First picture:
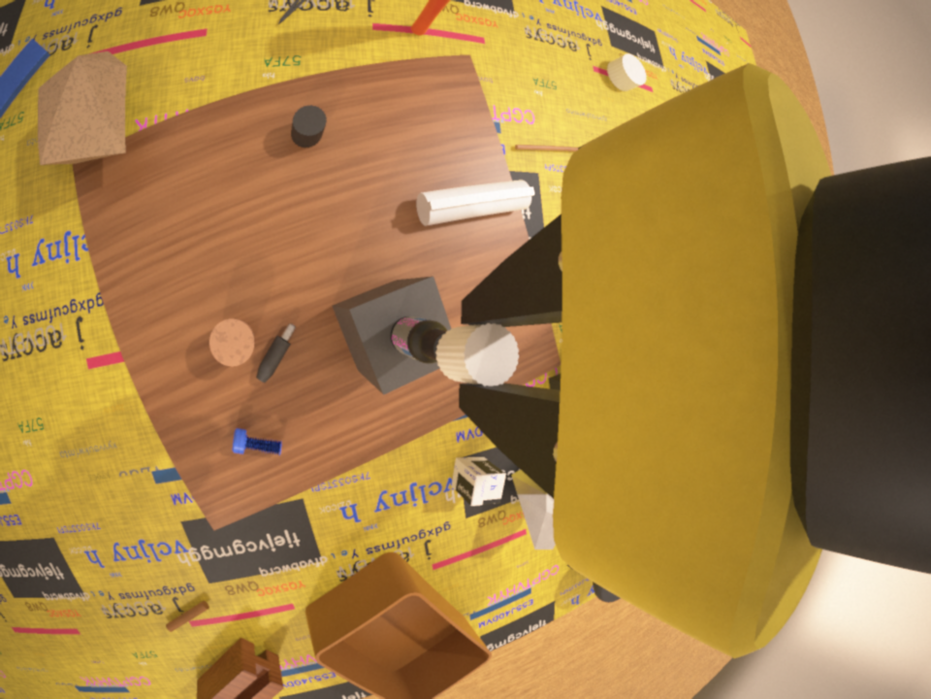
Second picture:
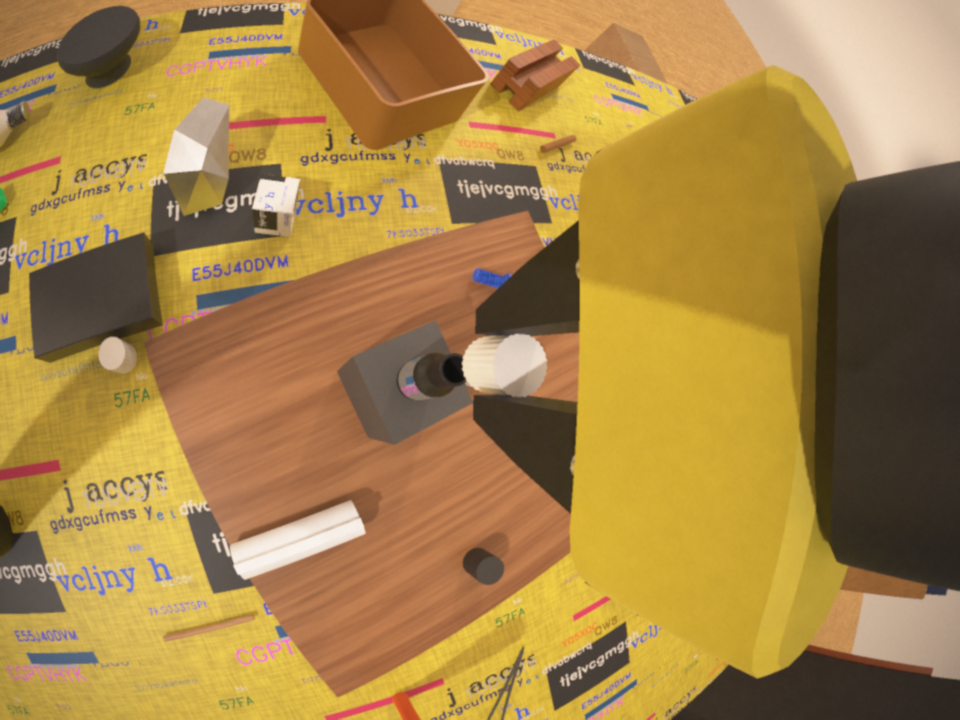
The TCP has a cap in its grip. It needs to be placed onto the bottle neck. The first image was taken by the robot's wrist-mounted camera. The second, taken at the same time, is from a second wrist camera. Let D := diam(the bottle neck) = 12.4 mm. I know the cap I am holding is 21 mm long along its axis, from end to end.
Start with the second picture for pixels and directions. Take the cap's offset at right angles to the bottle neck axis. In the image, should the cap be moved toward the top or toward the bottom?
Top
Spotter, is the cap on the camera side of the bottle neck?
No
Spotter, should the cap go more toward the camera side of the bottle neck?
Yes
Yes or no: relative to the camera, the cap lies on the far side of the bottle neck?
Yes
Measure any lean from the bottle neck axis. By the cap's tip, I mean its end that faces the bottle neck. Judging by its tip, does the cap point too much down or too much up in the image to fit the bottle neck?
up
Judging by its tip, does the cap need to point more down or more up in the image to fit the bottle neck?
down
